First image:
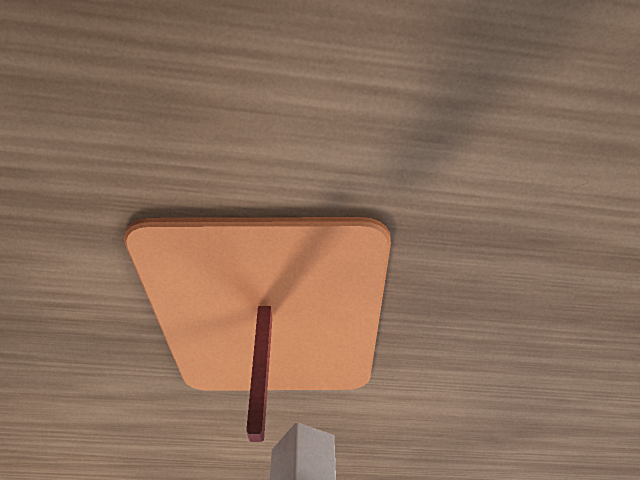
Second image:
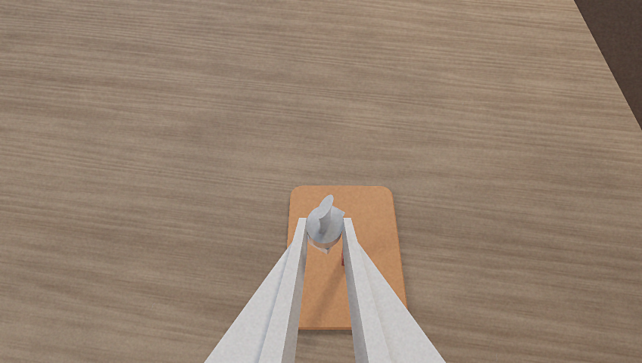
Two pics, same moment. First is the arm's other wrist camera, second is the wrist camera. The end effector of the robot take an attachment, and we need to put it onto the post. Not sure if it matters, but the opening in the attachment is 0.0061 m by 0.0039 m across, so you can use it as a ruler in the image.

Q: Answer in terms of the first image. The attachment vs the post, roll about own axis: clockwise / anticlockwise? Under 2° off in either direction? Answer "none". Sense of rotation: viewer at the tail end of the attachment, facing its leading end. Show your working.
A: Across its leading end, its midline runs from (283, 435) to (321, 448)
Matched to the post, that would run from (280, 442) to (324, 441)
So it's rolled about 30° clockwise
=> clockwise
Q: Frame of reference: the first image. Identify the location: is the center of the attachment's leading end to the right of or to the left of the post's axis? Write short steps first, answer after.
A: Leading end at (302, 442), post at (255, 437)
Gap along the axis ≈ 1.8 mm
Pushed straight on, it lands at (302, 434)
Its miss has a component of 47.4 px to the right
Scale that way ≈ 4.4 px/mm
Offset = 47.4 / 4.4 = 10.8 mm
=> right
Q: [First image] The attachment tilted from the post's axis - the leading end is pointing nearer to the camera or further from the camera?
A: further
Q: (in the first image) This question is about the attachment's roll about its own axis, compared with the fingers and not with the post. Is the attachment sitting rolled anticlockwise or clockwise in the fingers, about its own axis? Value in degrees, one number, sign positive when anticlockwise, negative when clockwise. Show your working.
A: Across its leading end, its midline runs from (283, 435) to (321, 448)
Square in the fingers, that would run from (280, 442) to (324, 441)
So it's rolled about 30° clockwise
=> -30
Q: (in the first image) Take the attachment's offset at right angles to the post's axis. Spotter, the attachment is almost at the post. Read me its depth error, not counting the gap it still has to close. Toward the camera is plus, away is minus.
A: +2.9 mm
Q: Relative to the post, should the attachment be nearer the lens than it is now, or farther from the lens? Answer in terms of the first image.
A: Farther
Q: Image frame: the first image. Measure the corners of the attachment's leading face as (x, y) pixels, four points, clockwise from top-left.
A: (296, 420), (335, 434), (308, 462), (270, 449)
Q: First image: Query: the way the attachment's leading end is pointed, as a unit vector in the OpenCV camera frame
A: [-0.02, -0.57, 0.82]
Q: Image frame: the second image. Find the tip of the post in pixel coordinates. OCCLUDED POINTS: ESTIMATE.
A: (349, 234)
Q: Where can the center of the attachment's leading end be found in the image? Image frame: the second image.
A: (324, 237)
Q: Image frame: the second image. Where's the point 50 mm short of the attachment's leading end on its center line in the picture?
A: (324, 208)
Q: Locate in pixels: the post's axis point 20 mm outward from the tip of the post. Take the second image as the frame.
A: (352, 214)
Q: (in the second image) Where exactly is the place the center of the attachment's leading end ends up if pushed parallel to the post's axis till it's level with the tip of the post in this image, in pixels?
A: (324, 238)
